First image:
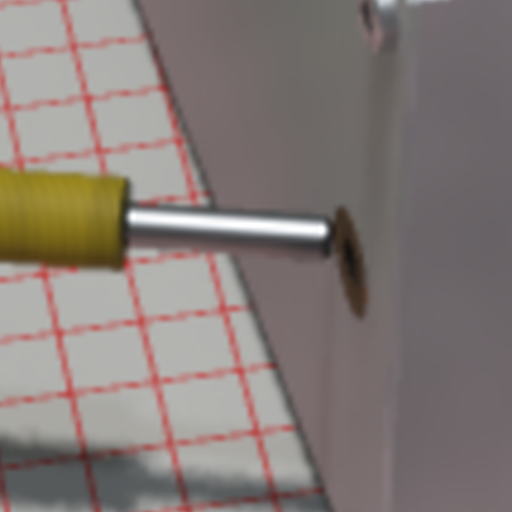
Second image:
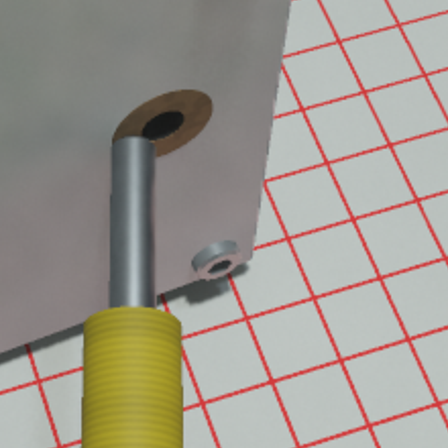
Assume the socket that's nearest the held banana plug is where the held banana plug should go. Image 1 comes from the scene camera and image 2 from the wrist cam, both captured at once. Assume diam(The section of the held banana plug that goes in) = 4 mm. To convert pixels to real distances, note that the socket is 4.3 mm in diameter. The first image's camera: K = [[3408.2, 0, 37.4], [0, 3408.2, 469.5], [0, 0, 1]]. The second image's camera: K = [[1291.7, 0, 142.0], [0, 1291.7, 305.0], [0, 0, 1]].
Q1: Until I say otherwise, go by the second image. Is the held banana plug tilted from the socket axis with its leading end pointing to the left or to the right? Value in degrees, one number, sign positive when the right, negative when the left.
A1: 22.0

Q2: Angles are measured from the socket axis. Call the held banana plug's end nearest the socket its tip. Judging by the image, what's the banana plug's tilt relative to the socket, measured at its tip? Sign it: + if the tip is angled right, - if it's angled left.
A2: 22.0°

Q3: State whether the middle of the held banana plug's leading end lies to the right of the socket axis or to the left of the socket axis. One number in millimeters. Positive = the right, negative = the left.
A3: -3.1
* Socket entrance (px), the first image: (350, 262)
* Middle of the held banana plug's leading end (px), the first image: (332, 238)
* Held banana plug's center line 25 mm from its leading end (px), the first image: (44, 218)
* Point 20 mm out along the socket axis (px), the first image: (121, 305)
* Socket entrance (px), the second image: (162, 125)
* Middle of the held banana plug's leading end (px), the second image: (133, 143)
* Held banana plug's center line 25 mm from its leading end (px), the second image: (132, 405)
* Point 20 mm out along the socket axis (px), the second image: (254, 309)
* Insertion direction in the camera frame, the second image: [-0.38, -0.83, 0.41]
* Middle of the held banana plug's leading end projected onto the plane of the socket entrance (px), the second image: (130, 137)
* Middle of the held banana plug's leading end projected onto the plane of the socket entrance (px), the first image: (340, 237)
